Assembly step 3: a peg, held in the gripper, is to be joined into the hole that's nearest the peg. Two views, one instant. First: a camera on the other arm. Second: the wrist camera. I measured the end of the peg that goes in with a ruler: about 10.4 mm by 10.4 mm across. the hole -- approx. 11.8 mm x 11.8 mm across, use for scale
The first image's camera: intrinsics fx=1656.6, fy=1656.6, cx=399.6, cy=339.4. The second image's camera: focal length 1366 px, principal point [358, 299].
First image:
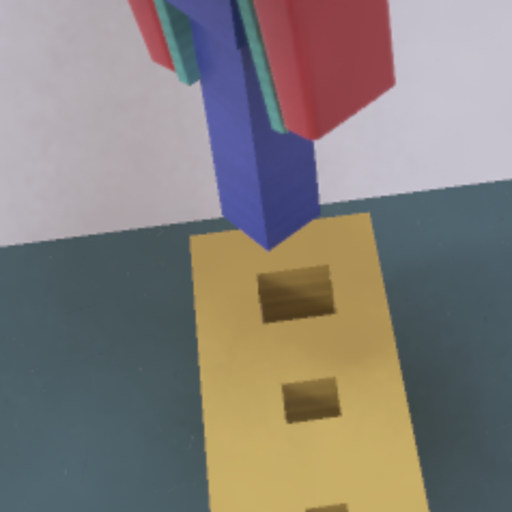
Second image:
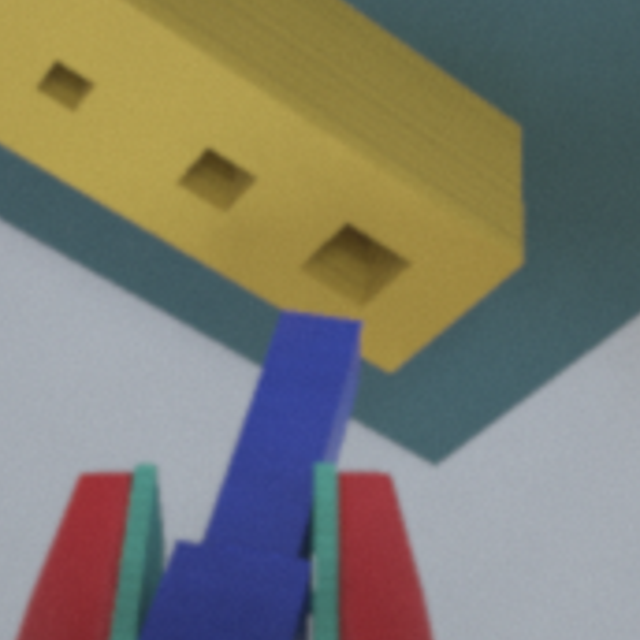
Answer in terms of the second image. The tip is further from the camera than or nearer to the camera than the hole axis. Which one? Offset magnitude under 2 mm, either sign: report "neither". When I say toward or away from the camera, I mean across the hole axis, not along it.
Nearer
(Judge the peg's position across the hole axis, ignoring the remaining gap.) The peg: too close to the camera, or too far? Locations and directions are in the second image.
Too close
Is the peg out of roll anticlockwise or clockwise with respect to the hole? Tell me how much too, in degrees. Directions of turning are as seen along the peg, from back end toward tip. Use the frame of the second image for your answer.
Anticlockwise, 36°
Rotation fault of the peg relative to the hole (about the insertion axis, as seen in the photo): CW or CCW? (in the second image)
CCW
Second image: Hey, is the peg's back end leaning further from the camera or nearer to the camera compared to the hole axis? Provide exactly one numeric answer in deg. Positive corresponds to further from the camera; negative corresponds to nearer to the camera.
-3
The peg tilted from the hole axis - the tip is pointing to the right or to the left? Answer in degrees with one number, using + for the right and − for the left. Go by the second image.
6
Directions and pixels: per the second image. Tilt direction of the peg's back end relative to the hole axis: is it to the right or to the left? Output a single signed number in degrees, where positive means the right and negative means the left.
-6
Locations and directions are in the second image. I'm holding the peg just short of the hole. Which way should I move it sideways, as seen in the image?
Right.
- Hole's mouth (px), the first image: [296, 293]
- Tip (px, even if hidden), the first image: [271, 216]
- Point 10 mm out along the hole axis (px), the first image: [289, 246]
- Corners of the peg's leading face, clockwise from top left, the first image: [226, 217], [274, 183], [317, 216], [268, 250]
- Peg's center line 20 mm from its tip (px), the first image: [258, 118]
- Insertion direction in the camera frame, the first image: [0.06, 0.71, 0.70]
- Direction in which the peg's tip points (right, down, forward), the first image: [0.03, 0.62, 0.78]
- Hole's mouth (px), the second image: [354, 266]
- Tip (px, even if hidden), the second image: [322, 343]
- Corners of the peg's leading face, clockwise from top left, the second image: [286, 310], [359, 320], [357, 375], [286, 365]
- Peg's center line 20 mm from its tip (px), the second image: [288, 452]
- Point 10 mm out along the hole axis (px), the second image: [349, 314]
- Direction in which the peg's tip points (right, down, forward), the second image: [0.18, -0.62, 0.76]
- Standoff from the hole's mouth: 20 mm
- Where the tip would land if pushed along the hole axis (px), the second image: [336, 240]
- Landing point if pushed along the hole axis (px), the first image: [285, 316]
